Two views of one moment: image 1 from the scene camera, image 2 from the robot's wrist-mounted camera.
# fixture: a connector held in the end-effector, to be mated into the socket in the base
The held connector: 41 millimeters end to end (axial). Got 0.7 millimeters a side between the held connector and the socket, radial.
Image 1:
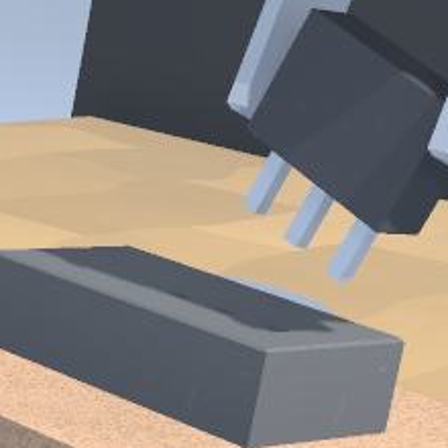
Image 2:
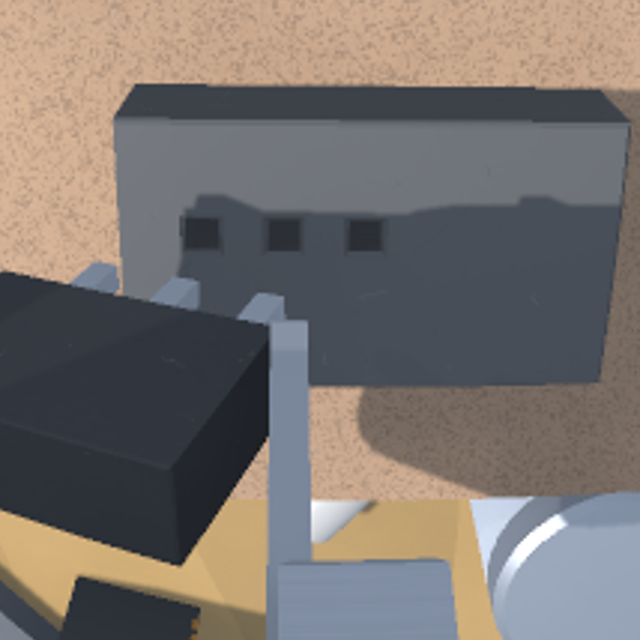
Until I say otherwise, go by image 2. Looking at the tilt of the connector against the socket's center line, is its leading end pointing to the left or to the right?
right

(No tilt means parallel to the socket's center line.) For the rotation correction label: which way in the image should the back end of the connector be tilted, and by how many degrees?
Right, 18°

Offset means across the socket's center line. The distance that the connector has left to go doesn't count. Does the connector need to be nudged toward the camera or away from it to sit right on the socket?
Toward it

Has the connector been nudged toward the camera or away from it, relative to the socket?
Away from it

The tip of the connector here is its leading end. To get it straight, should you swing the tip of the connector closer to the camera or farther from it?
farther

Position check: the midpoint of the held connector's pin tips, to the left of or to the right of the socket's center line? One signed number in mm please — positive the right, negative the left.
-12.0

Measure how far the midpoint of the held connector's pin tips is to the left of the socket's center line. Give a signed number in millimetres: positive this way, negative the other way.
12.0
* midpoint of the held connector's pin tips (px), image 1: [294, 242]
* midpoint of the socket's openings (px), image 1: [227, 310]
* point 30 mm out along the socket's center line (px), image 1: [257, 164]
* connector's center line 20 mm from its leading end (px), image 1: [344, 155]
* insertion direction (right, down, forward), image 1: [-0.14, 0.96, 0.24]
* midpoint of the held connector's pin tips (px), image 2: [186, 290]
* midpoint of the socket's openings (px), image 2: [283, 237]
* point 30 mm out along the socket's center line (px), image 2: [276, 336]
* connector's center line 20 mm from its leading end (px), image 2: [112, 367]
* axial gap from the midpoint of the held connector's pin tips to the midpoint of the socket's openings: 17.2 mm
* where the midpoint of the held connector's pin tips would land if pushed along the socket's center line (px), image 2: [200, 239]
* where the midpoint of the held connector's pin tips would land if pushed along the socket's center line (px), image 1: [277, 327]

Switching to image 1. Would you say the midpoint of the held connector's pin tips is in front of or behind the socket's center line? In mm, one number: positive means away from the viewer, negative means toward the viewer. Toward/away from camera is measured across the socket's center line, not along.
-7.0

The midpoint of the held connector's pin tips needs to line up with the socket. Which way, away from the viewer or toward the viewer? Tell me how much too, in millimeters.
7.0 mm away
